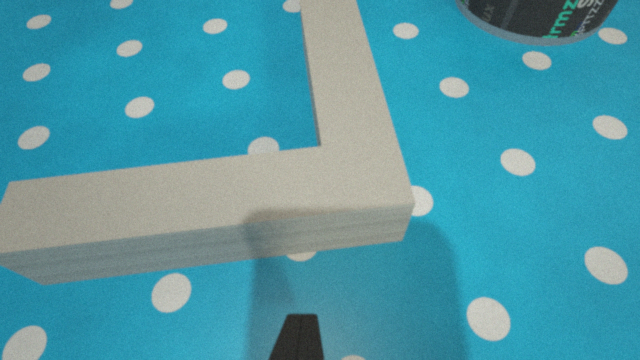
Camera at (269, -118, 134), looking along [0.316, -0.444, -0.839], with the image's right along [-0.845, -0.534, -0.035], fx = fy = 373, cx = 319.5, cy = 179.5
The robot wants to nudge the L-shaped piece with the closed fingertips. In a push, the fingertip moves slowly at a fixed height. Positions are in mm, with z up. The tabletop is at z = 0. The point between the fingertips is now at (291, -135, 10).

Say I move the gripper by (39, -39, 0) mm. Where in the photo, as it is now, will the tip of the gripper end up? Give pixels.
(275, 181)

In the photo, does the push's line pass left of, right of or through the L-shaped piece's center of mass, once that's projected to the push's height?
Through it

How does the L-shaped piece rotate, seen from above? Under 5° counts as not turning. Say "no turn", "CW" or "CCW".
no turn

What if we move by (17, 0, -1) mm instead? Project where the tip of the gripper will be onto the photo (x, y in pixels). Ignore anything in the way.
(261, 295)

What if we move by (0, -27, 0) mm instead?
(345, 254)

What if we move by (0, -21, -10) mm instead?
(337, 278)
